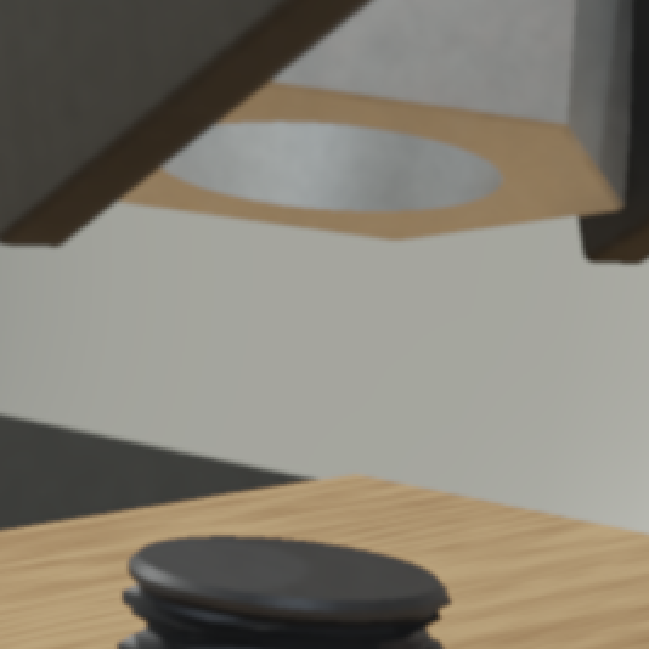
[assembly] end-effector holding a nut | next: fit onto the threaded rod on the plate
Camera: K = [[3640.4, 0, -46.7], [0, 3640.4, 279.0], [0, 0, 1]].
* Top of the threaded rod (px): (288, 566)
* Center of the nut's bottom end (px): (326, 168)
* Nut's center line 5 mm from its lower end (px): (333, 87)
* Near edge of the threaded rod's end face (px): (285, 596)
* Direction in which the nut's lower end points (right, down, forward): [-0.10, 0.97, -0.21]
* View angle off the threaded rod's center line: 79 deg
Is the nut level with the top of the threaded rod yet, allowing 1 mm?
No
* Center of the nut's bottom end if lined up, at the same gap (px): (324, 168)
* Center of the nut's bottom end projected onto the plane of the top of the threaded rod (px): (290, 566)
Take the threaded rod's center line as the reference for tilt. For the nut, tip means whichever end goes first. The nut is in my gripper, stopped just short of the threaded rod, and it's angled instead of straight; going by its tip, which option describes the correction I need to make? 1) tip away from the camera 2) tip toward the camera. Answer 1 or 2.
1
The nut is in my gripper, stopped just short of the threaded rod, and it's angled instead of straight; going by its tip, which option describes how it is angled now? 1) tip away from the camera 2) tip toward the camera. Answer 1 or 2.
2
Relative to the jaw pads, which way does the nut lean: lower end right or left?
Left
